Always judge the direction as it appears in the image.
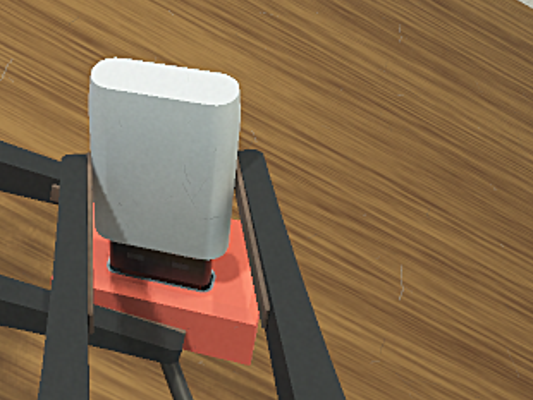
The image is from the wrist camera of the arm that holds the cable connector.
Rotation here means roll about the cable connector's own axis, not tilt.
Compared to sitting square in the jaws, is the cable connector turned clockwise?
Yes
